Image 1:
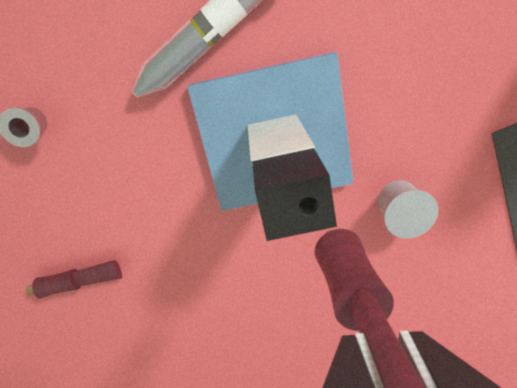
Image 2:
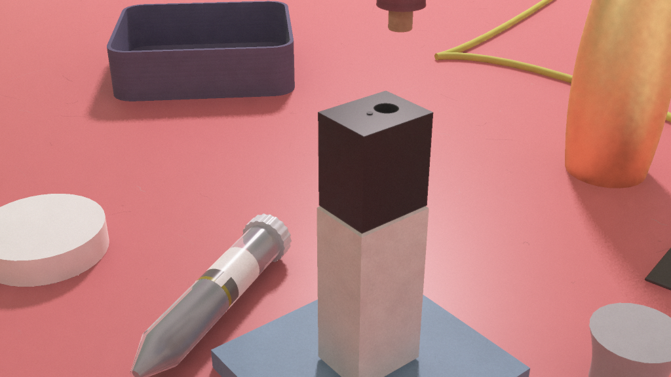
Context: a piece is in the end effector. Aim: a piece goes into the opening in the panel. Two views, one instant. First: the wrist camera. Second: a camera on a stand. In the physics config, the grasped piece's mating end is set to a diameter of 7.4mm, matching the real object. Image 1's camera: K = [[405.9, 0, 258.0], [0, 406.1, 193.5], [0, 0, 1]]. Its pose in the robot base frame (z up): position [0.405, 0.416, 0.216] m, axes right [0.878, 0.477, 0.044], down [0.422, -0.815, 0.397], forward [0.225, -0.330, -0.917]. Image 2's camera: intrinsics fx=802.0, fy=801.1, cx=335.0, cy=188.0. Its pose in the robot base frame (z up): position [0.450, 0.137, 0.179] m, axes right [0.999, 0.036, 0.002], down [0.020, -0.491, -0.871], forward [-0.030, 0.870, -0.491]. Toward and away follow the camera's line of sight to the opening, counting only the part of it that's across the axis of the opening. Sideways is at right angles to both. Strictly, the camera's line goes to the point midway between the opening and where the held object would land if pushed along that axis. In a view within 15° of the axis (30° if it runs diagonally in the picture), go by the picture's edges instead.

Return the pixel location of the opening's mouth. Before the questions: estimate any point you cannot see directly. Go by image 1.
(308, 206)

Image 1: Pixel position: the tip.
(333, 238)

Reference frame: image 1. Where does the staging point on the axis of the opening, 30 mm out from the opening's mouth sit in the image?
(323, 247)

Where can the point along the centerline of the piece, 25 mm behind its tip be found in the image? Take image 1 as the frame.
(353, 283)

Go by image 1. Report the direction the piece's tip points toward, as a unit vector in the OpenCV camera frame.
[-0.05, -0.38, 0.92]

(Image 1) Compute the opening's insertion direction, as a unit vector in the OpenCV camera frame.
[-0.04, -0.40, 0.92]

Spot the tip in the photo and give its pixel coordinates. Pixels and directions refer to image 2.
(400, 28)

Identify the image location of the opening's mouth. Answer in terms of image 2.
(386, 108)

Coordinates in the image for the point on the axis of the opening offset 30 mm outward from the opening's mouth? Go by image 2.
(389, 15)

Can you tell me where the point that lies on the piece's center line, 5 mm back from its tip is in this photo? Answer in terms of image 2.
(400, 12)

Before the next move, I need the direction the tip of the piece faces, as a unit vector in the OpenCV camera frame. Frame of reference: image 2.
[0.00, 0.88, 0.48]

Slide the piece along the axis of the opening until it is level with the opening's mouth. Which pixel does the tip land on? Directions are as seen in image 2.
(396, 105)

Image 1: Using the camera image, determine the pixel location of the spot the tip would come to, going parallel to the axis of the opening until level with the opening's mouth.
(319, 205)

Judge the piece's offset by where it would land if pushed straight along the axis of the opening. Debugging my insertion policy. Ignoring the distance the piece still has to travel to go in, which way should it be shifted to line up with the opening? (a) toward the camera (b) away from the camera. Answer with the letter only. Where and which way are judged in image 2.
a

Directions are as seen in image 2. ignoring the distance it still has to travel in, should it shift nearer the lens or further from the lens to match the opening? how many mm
nearer the lens, 2 mm

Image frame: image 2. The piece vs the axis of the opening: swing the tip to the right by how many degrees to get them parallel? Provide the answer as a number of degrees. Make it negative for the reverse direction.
-0.3

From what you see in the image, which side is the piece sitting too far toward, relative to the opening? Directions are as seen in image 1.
The right

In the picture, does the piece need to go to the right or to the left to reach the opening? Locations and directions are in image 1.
It needs to go to the left.

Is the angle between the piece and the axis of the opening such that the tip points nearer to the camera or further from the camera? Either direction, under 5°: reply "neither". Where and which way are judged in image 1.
neither
